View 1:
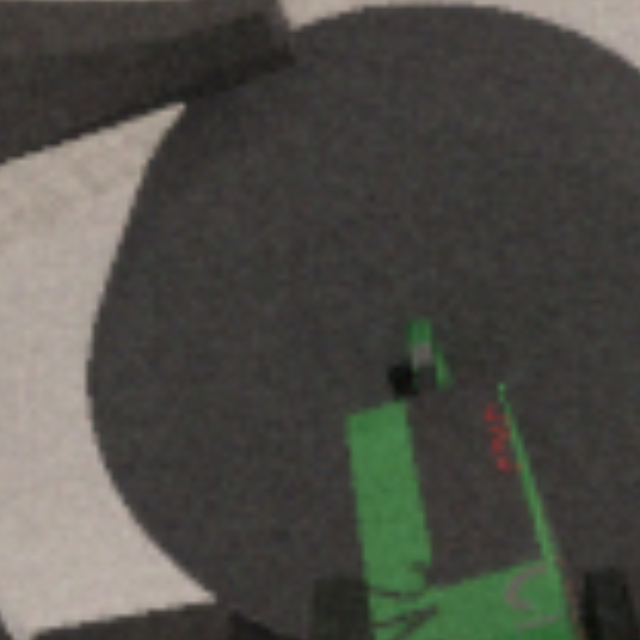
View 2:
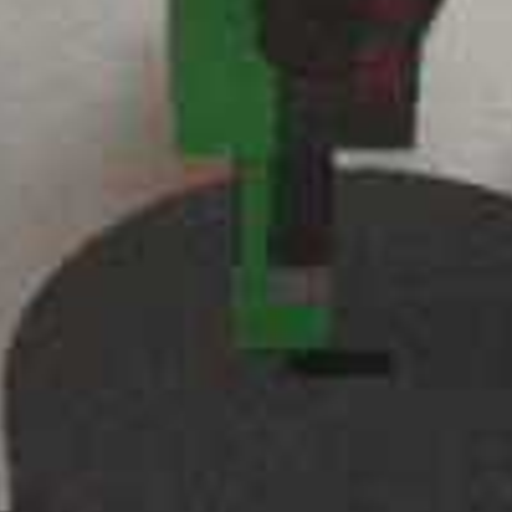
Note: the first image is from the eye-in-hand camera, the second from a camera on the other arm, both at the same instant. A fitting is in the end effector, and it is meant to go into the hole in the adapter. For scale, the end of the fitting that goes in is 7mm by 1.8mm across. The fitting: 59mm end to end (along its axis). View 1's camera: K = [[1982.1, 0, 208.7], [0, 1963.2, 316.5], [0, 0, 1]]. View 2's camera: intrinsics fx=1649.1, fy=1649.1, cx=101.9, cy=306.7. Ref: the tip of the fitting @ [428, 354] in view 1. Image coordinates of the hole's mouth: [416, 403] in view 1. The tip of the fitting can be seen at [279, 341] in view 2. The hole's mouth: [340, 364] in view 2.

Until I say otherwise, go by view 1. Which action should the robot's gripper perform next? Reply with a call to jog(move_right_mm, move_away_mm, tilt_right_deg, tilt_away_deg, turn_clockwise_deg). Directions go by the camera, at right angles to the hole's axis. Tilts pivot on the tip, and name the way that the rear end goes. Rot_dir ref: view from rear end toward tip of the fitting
jog(-0.6, 4.8, -8, 3, -1)
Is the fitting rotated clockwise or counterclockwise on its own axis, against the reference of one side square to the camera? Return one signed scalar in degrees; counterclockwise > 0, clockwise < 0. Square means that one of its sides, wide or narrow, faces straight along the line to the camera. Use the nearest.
8
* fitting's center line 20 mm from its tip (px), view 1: [459, 504]
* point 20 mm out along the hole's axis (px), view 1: [404, 569]
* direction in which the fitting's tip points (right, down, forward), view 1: [-0.01, -0.49, 0.87]
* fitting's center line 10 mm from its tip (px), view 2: [283, 222]
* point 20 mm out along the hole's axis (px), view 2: [361, 136]
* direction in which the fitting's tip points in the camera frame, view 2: [0.03, 0.85, 0.52]
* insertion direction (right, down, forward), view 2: [0.03, 0.77, 0.64]
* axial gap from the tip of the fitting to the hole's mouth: 0 mm
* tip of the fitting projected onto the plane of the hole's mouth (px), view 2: [279, 344]
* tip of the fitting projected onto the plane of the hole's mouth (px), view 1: [428, 352]
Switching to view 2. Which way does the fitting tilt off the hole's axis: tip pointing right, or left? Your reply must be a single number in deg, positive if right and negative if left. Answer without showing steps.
2
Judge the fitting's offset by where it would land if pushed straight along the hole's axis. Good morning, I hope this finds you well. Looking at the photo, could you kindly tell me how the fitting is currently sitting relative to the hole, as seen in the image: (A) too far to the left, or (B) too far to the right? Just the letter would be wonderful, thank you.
A
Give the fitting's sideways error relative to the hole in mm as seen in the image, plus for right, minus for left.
-5 mm
